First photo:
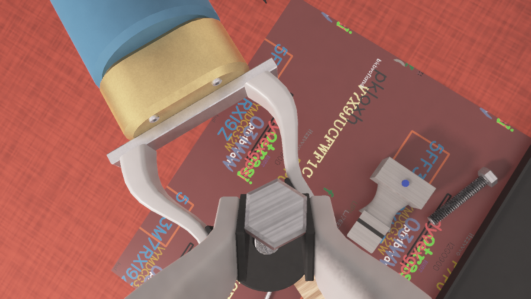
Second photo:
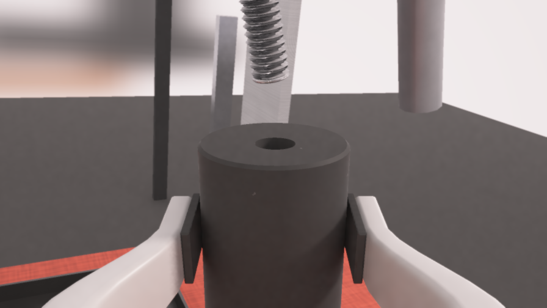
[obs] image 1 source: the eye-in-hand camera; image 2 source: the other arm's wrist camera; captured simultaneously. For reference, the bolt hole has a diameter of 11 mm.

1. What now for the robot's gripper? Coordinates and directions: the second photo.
Tilt the held screw's tail end 8.4 degrees right and 8.3 degrees farther from the camera, pivoting on its tip. Move the held screw 1.2 mm right and 0.7 mm closer to the camera. Then slide it straight in.

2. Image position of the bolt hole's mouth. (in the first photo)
[264, 238]

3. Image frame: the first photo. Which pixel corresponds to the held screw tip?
[267, 242]

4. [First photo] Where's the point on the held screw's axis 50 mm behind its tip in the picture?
[273, 221]

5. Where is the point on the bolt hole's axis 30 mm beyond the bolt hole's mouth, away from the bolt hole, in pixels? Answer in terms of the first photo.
[262, 245]

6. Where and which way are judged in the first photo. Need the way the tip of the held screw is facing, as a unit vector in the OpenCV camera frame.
[-0.03, 0.31, 0.95]

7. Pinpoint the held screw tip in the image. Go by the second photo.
[270, 77]

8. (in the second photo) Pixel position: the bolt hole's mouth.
[275, 143]

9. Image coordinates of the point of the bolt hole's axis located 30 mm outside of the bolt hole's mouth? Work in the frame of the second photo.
[275, 27]

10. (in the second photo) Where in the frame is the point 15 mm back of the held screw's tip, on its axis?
[262, 18]

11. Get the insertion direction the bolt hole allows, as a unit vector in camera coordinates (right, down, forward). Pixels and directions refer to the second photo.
[-0.01, 0.95, 0.32]

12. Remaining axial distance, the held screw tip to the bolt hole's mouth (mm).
17.5 mm

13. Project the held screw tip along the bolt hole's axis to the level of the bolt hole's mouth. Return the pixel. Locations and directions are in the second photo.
[270, 142]

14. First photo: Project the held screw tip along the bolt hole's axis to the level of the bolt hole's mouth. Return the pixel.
[267, 238]
